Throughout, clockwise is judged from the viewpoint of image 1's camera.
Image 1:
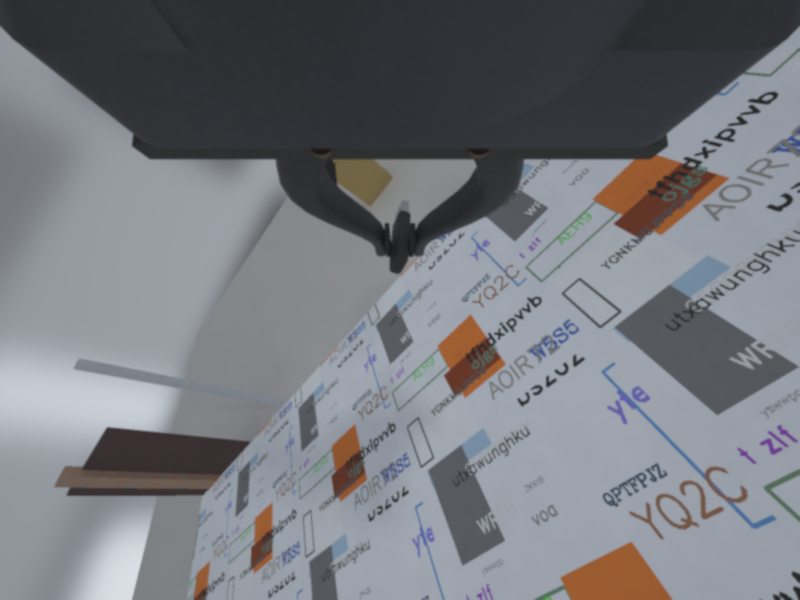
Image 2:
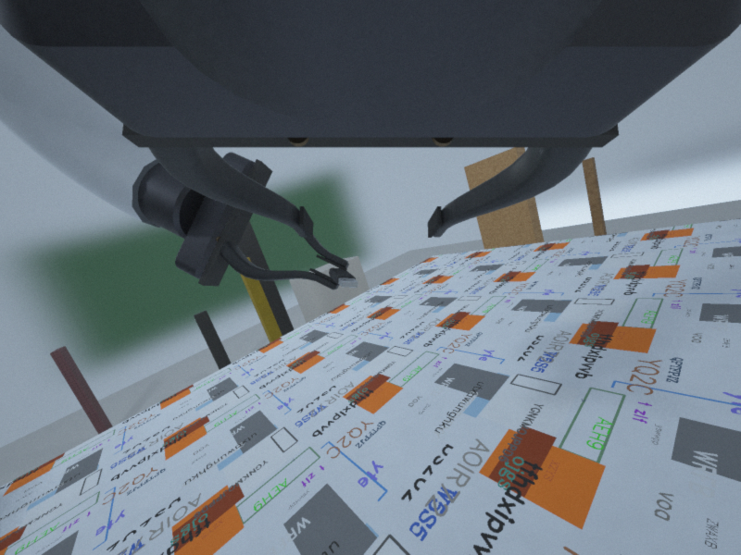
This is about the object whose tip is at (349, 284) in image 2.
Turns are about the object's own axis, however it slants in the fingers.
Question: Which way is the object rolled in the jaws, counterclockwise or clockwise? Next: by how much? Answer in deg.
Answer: clockwise, 21°
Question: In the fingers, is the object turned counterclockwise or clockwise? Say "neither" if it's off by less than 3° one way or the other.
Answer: clockwise
